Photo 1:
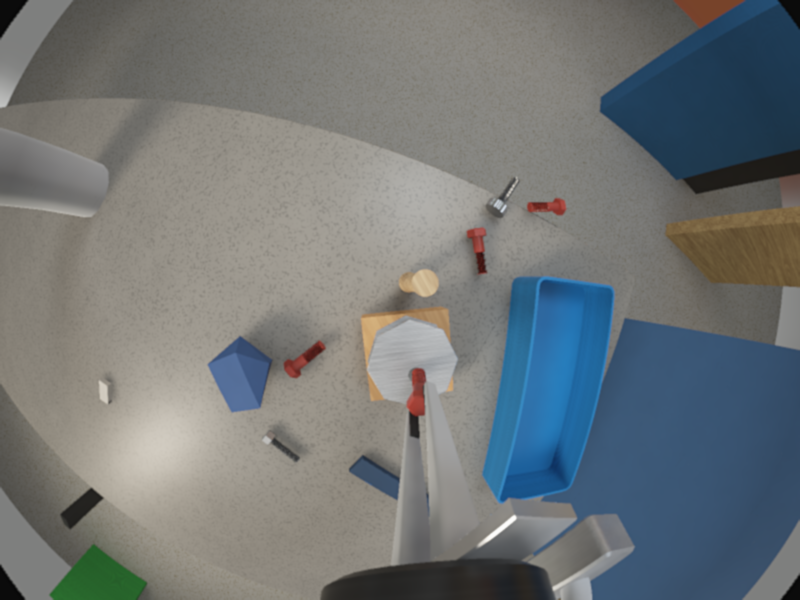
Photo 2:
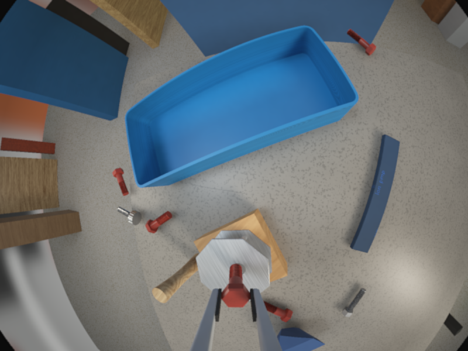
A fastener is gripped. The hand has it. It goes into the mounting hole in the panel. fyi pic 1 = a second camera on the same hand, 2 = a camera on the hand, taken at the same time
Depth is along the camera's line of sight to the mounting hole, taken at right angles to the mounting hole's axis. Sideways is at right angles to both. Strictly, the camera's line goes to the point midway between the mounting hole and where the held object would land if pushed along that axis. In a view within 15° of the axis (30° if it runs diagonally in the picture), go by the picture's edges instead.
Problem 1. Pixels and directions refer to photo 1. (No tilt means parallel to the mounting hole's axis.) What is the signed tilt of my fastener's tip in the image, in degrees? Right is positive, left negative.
11.1°

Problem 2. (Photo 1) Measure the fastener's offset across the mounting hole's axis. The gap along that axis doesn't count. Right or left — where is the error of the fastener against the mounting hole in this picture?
Right

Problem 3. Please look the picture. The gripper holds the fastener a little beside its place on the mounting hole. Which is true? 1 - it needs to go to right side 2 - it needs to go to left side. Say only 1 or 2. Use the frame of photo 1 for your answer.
2

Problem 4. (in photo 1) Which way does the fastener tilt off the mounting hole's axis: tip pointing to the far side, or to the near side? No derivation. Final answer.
Near side

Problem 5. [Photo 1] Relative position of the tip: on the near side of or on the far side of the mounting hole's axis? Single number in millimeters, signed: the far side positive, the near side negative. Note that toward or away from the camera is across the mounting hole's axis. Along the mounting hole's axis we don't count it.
-1
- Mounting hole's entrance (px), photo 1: (415, 374)
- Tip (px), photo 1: (418, 373)
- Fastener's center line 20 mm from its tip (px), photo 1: (420, 389)
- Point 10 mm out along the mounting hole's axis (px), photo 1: (418, 379)
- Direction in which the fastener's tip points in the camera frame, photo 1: [0.00, -0.31, 0.95]
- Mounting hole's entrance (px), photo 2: (238, 269)
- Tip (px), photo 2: (235, 268)
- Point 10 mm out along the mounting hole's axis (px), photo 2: (235, 275)
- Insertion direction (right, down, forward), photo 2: [0.26, 0.00, 0.97]
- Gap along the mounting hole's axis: 1 mm
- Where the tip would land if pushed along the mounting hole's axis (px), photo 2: (236, 267)
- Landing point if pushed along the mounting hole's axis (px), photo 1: (418, 372)

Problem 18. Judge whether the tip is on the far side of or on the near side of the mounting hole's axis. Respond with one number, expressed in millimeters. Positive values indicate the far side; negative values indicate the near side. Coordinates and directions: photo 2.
0
